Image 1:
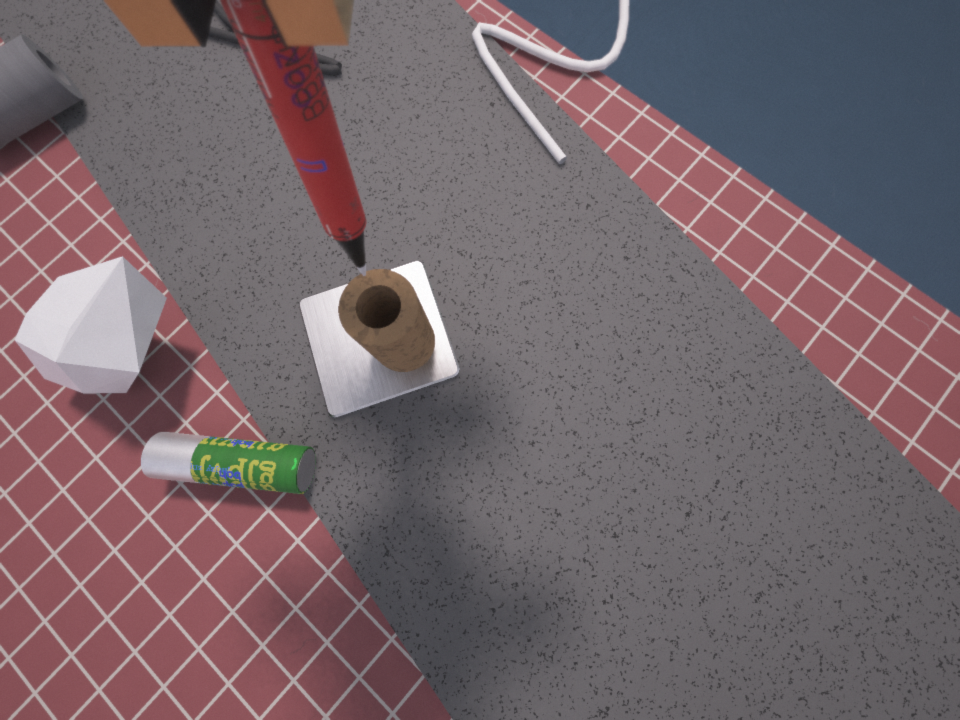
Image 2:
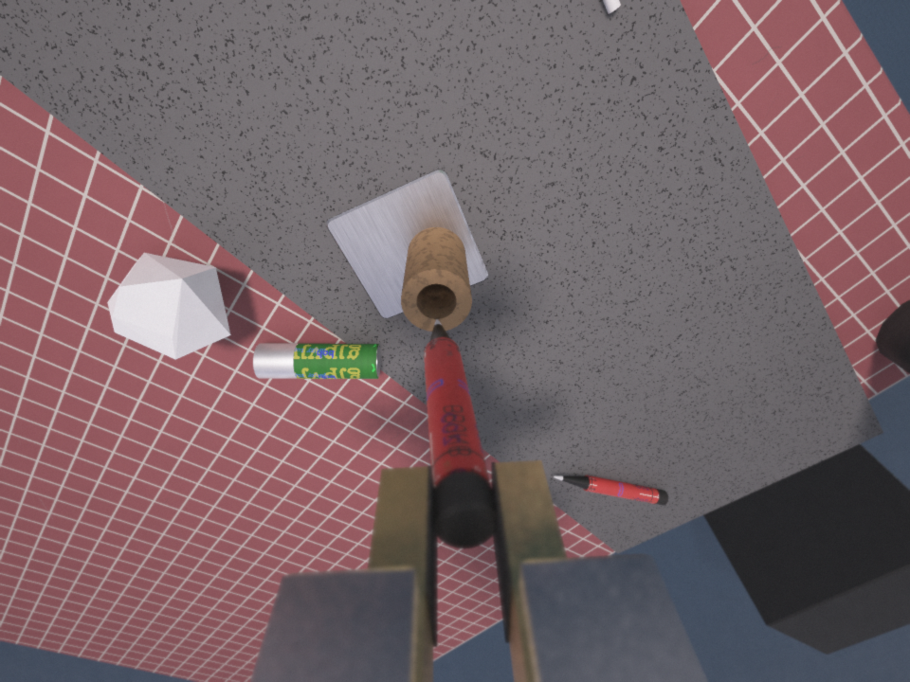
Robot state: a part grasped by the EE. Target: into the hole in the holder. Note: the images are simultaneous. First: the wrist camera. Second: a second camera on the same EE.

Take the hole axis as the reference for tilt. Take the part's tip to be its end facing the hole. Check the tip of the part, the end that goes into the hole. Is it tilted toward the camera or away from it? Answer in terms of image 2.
Away from it
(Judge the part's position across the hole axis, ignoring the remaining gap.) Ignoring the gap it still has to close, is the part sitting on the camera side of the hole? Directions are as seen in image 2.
Yes
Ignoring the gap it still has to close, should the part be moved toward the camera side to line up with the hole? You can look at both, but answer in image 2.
No
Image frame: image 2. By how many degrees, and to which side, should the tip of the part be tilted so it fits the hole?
3° to the right
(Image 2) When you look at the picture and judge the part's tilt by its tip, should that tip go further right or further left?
The tip should go further right.
